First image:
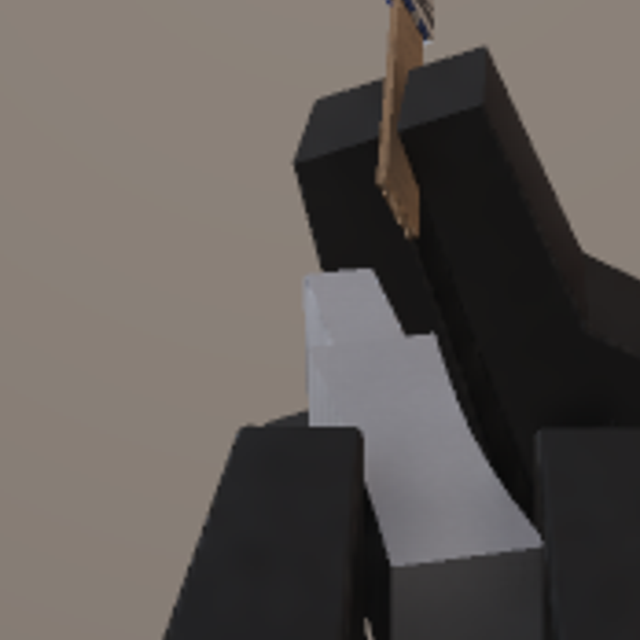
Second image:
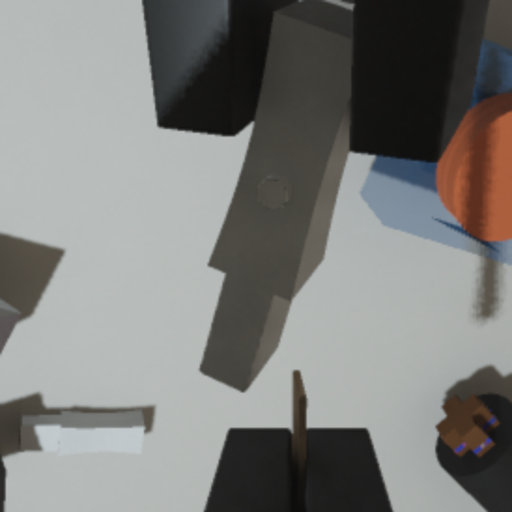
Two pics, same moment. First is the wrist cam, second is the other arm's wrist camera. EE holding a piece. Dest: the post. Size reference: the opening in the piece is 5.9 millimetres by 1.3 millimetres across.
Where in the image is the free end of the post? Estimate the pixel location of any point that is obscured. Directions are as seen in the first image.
[397, 210]
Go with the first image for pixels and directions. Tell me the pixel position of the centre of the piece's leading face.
[338, 331]
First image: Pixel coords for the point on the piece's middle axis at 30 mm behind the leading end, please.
[435, 557]
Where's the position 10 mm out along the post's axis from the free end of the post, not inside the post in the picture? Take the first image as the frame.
[394, 271]
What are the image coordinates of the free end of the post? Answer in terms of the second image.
[299, 382]
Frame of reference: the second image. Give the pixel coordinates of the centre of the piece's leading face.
[239, 360]
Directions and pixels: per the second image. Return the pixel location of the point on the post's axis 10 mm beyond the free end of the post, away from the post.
[300, 303]
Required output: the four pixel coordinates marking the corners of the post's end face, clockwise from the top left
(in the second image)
[292, 369], [299, 368], [307, 396], [299, 397]
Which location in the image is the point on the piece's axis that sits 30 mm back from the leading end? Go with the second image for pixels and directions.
[314, 100]
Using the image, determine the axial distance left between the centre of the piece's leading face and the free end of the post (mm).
6.1 mm
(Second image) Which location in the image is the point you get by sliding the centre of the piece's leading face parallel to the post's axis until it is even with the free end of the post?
[239, 409]
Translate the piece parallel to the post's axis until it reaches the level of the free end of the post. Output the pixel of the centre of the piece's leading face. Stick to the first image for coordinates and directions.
[343, 292]
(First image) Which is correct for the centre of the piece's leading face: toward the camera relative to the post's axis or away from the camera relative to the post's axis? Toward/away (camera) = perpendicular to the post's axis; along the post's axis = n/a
Away
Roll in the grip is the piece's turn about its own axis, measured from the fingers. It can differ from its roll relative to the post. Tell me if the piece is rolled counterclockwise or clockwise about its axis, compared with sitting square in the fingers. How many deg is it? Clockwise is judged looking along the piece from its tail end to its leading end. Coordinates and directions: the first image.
0.0 degrees
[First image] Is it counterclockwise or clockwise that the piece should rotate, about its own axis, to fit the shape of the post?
Counterclockwise
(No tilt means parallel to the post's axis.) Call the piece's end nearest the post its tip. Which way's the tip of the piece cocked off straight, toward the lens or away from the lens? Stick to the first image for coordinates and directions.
Away
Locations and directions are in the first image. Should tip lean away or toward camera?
toward
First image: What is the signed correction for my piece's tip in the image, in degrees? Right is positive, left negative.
14.0°
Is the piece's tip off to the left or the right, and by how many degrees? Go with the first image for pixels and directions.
The left, 14.0°
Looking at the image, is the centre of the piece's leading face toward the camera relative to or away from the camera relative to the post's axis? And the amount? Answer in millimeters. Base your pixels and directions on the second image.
Toward, 5.0 mm
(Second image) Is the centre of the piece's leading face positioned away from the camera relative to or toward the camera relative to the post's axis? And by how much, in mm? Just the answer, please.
Toward, 5.0 mm
